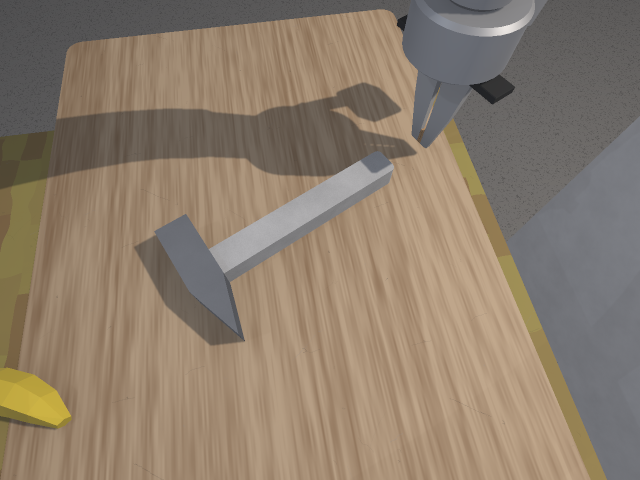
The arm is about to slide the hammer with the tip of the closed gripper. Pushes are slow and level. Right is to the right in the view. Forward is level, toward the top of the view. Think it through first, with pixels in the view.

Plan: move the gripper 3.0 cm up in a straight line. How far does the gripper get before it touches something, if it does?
Path of the gripper's tip: [419, 141] to [428, 118]
Height above the table: 0.9 cm to 3.9 cm
Nothing is in the way.
Answer: All the way
